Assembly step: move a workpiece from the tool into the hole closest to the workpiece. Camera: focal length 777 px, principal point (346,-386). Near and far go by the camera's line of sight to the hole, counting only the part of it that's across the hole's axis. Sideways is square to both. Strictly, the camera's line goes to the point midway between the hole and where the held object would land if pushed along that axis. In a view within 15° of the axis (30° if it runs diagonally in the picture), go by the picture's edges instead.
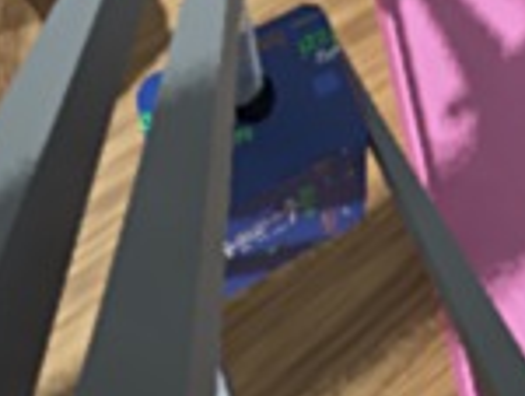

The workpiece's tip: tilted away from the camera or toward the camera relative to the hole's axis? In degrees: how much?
Unclear from this view: probably between 20 degrees toward and 16 degrees away. A closer look or another angle would help.

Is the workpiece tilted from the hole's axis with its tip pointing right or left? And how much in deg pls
Unclear from this view: probably between 32 degrees left and 6 degrees right. A closer look or another angle would help.

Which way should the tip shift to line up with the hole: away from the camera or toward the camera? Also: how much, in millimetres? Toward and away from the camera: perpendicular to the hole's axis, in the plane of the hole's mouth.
toward, 1 mm

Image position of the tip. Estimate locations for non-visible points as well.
(240,82)

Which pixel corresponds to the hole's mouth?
(252,97)

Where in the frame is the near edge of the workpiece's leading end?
(245,102)

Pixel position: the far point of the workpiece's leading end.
(235,63)

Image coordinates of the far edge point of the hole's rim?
(245,74)

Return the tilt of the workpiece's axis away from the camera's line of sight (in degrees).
20 degrees

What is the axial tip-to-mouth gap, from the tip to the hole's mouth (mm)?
8 mm

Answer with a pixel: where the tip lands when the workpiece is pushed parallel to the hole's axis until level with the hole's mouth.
(244,96)
